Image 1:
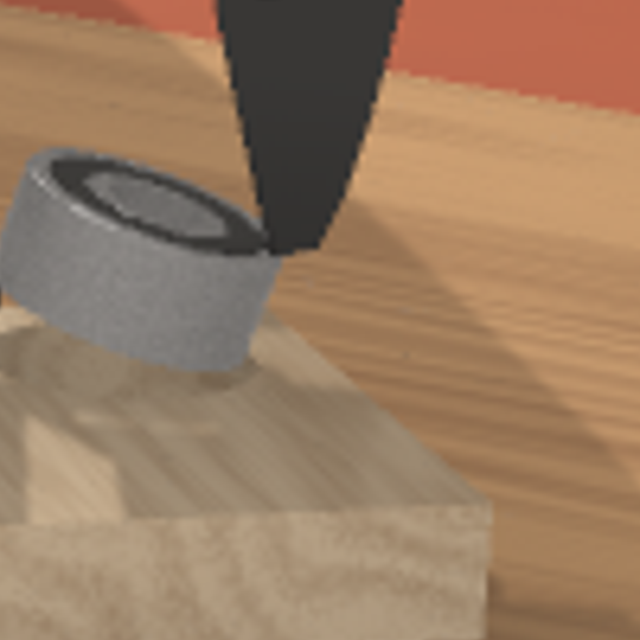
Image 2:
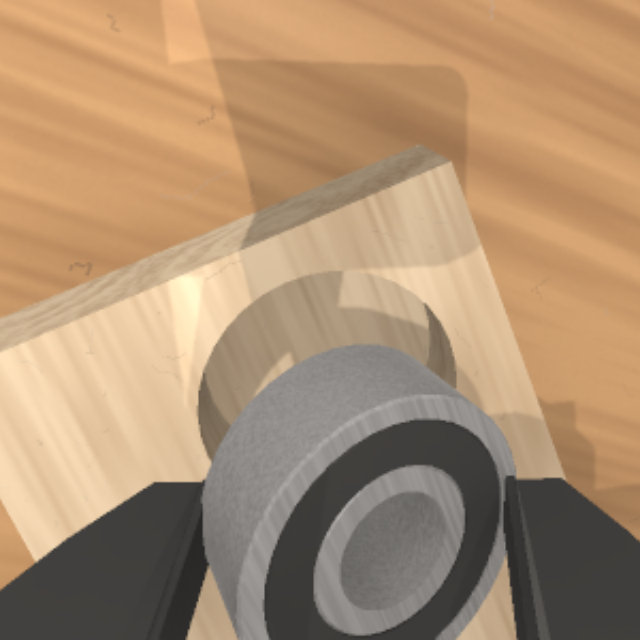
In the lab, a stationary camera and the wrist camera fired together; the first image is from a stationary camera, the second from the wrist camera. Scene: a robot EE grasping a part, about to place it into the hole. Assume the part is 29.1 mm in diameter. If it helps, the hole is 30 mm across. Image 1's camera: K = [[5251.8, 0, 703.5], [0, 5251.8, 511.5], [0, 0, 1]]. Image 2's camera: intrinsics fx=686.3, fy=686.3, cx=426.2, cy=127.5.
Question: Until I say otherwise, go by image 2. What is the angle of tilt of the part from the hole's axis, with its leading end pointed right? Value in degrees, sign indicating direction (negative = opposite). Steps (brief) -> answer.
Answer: Leading end at (338, 476)
10 mm back along its center line: (382, 533)
If it were straight, that would be at (352, 540)
The difference has a component of 30.8 px right
At about 10.97 px/mm, that's 30.8 / 10.97 = 2.8 mm
Its back end leans asin(2.8 / 10) = 16° that way, so its leading end points left
Answer: -16

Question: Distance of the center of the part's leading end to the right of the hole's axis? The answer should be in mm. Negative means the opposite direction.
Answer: -1.4

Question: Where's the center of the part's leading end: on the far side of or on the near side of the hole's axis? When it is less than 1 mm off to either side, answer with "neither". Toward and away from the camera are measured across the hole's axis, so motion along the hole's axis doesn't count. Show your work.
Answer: Image 2: leading end at (338, 476), hole at (333, 396)
Image 1: leading end at (117, 311), hole at (120, 358)
Let g be the gap along the axis, d the offset away from image 2's camera, and s the offset to the right in image 2
s ≈ -1.4 mm
In image 2 it looks 7.9 mm out along the axis: 0.48 g + 0.88 d + 0.02 s = 7.9
In image 1 it looks 5.0 mm out along the axis: 0.96 g - 0.28 d + 0.04 s = 5.0
Solving: g = 6.8 mm, d = 5.3 mm
Answer: Far side

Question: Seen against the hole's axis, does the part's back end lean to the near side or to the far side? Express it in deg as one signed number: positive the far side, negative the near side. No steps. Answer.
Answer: +4

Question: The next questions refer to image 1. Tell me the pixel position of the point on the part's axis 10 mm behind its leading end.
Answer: (149, 227)

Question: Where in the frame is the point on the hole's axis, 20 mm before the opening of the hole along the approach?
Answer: (130, 180)

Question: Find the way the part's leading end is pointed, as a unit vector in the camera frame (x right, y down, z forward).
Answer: [-0.37, 0.89, 0.28]

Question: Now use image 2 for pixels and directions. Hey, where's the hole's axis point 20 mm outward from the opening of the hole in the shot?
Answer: (360, 507)

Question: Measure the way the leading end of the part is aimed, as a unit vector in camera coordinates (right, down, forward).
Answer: [-0.52, -0.11, 0.85]

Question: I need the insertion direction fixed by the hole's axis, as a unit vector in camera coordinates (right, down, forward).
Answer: [-0.25, -0.11, 0.96]

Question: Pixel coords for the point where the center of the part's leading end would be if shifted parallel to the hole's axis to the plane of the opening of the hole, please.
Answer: (330, 441)

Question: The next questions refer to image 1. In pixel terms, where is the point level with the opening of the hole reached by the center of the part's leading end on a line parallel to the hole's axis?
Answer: (114, 372)
